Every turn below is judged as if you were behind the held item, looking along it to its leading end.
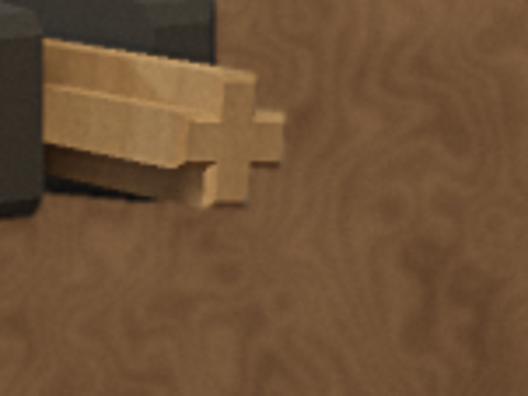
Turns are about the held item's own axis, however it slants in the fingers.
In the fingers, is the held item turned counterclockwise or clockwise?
counterclockwise
